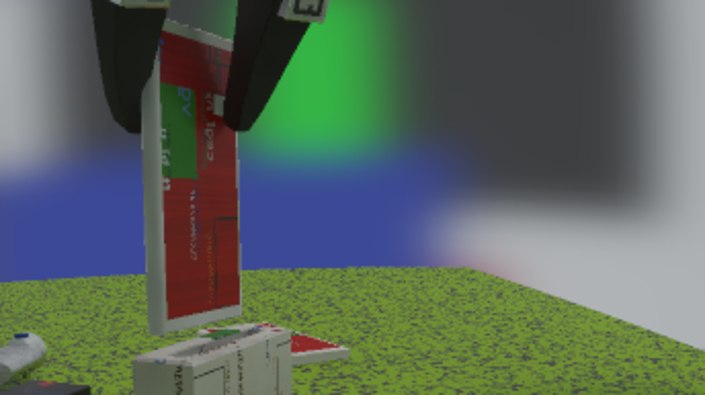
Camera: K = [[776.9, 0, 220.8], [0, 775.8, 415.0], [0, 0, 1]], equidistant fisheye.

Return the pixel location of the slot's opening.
(220,341)
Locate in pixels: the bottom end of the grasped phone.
(198,324)
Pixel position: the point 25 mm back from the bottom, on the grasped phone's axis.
(196,257)
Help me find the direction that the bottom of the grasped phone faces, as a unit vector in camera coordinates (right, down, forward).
[0.03, 0.97, 0.25]
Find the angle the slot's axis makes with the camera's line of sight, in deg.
79.0
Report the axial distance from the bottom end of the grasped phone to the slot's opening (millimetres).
8
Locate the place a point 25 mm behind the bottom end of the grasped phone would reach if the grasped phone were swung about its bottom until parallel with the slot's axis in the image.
(195,258)
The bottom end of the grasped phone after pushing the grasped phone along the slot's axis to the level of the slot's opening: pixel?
(199,344)
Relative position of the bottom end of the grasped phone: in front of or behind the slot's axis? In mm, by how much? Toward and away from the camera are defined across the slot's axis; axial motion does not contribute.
Hard to tell from this view: somewhere between 11 mm in front and 6 mm behind. I'd look again from closer, or from another side.
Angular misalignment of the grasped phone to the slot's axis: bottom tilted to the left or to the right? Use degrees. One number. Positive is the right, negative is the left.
-0.6
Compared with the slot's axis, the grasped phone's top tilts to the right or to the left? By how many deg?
0.6 degrees right
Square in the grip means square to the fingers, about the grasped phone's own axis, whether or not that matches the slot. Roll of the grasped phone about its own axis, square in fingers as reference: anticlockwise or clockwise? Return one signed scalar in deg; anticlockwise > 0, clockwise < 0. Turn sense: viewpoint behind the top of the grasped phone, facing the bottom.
+27.7
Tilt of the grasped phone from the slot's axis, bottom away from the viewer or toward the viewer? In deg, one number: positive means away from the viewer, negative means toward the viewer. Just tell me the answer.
-2.0
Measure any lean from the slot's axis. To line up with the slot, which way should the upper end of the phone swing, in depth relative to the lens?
Toward the lens
